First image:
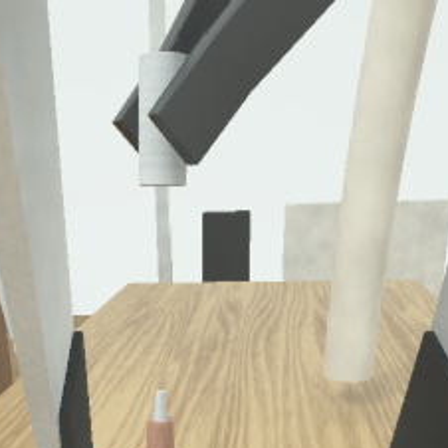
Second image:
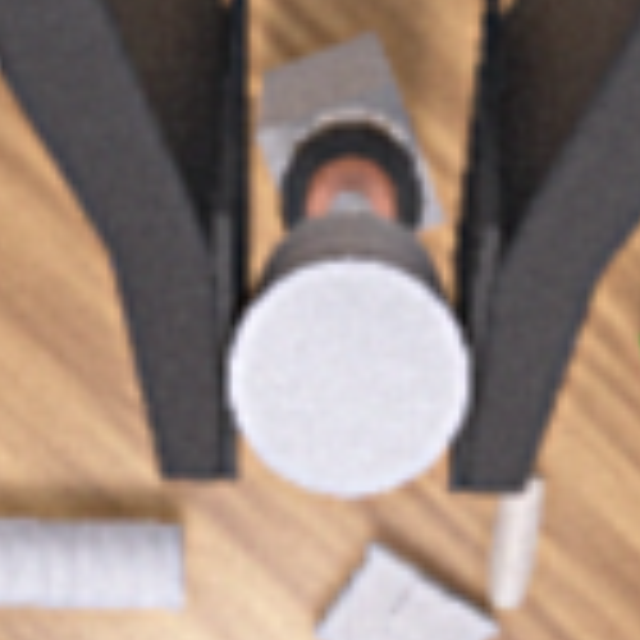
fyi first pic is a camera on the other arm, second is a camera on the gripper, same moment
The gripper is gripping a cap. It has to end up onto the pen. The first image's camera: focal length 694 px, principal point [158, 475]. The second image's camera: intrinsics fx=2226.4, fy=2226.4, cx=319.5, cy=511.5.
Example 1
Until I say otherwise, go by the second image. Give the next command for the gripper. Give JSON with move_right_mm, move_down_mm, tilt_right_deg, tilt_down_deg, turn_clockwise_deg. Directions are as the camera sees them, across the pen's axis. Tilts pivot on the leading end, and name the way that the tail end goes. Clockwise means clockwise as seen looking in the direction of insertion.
{"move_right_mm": 0.0, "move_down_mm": 0.0, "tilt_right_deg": 0, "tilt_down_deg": 0, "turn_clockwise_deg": 0}
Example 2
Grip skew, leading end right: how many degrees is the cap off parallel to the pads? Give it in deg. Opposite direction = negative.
0
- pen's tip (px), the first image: [160, 391]
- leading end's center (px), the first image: [162, 185]
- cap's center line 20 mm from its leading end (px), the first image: [163, 118]
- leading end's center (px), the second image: [349, 304]
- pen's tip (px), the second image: [350, 223]
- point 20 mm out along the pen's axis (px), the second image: [350, 241]
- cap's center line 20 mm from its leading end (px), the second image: [349, 341]
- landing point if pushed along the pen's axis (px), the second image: [350, 223]
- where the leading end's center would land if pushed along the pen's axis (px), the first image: [160, 391]
